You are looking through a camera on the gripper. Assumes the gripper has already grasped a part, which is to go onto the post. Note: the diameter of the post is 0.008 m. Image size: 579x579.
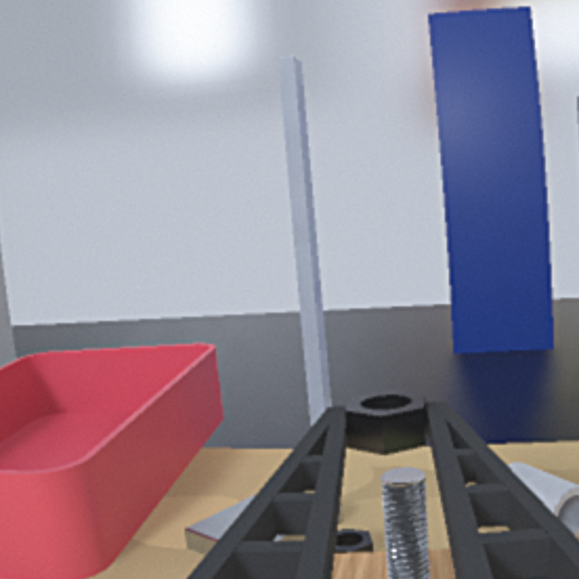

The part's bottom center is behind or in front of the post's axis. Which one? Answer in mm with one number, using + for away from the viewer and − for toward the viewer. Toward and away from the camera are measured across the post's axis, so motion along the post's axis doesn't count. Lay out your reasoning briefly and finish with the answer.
Bottom at (388, 440), post at (403, 474)
Gap along the axis ≈ 7.7 mm
Pushed straight on, it lands at (391, 483)
Its miss has a component of 7.3 px toward the viewer
Scale that way ≈ 2.2 px/mm
Offset = 7.3 / 2.2 = 3.3 mm
Answer: -3.3
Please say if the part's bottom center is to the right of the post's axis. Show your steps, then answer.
Bottom at (388, 440), post at (403, 474)
Gap along the axis ≈ 7.7 mm
Pushed straight on, it lands at (391, 483)
Its miss has a component of 12.0 px to the left
Scale that way ≈ 5.79 px/mm
Offset = 12.0 / 5.79 = 2.1 mm
Answer: no
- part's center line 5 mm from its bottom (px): (386, 412)
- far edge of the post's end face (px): (402, 466)
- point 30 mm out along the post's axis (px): (391, 305)
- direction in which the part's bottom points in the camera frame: [0.08, 0.98, 0.16]
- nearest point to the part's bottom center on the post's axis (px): (400, 433)
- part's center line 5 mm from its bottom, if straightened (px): (386, 412)
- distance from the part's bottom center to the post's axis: 3.9 mm
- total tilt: 0 degrees
